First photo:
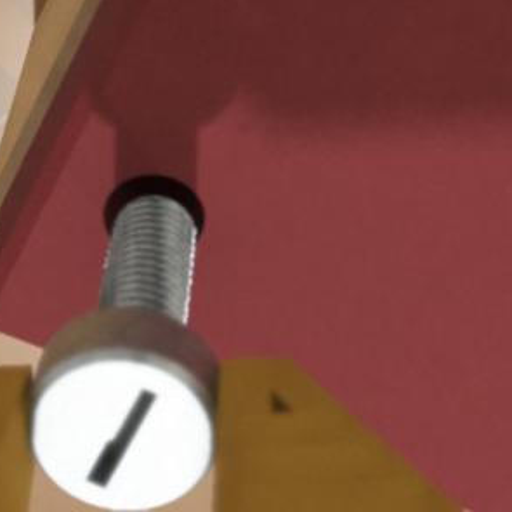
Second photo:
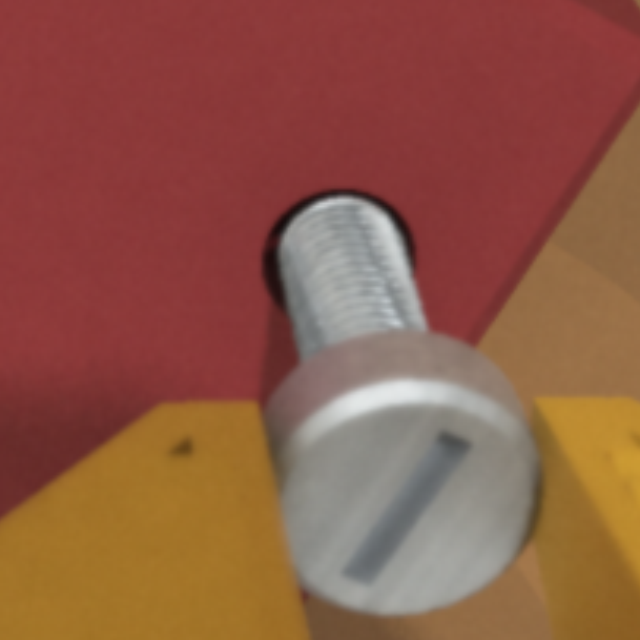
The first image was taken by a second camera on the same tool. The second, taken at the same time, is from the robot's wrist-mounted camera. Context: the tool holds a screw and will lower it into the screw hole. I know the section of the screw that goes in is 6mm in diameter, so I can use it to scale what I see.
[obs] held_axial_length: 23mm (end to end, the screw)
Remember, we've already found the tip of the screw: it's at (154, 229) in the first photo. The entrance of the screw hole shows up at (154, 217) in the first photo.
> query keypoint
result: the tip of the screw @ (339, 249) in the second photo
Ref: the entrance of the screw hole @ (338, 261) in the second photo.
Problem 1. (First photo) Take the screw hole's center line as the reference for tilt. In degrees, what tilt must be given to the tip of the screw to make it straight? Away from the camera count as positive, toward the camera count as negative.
-4°
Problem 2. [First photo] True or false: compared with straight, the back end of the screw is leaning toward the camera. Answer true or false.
true
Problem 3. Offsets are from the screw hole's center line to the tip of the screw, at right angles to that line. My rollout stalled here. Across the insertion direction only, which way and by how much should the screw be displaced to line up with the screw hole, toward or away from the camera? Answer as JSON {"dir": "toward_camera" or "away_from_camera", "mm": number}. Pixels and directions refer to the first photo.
{"dir": "toward_camera", "mm": 0.8}
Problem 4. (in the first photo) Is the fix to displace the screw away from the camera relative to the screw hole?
No
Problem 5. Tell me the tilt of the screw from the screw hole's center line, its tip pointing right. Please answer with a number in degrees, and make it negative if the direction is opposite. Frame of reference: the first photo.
2
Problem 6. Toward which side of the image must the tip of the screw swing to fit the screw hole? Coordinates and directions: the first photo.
Left
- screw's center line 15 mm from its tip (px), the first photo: (134, 355)
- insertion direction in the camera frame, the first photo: [0.03, -0.43, 0.90]
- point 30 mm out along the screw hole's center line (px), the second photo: (413, 573)
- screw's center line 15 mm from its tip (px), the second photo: (380, 410)
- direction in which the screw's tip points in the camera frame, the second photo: [-0.03, -0.53, 0.85]
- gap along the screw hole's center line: 0.4 mm
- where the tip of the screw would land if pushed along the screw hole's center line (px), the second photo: (338, 246)
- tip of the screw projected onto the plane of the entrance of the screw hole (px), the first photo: (155, 226)
